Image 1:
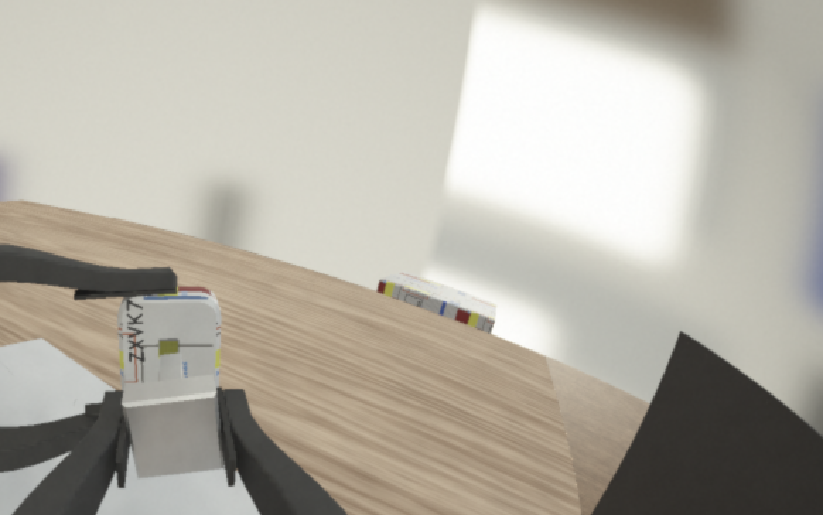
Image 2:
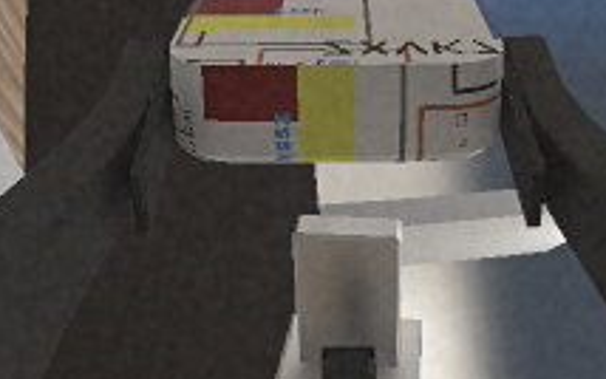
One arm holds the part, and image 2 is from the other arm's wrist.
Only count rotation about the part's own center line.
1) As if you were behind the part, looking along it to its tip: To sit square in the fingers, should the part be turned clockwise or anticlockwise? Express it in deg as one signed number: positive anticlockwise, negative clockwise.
-7
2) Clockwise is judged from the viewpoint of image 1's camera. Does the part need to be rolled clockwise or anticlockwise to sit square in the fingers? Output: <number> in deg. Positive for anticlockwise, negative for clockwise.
-7
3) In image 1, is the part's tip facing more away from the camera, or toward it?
away
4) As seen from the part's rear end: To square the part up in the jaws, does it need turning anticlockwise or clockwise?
clockwise
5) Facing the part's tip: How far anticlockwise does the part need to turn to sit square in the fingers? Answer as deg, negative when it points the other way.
7
